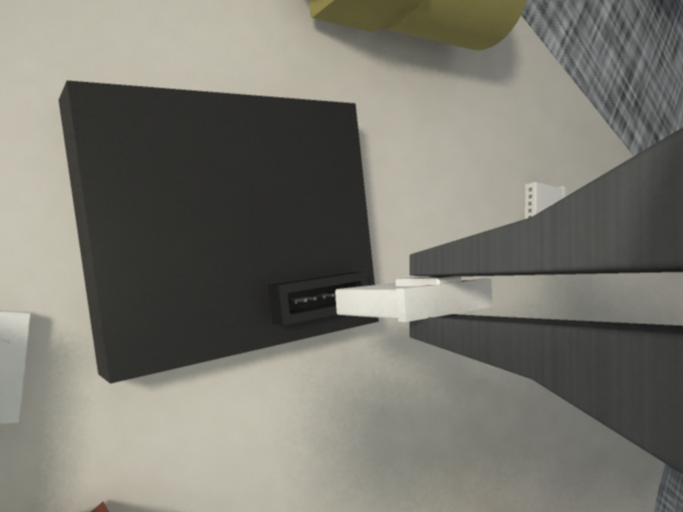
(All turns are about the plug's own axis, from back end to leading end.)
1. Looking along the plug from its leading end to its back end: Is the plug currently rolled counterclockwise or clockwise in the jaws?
Clockwise

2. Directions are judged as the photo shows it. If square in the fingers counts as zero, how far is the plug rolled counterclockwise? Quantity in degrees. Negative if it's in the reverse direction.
5

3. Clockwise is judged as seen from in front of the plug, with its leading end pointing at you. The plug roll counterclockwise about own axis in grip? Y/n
No
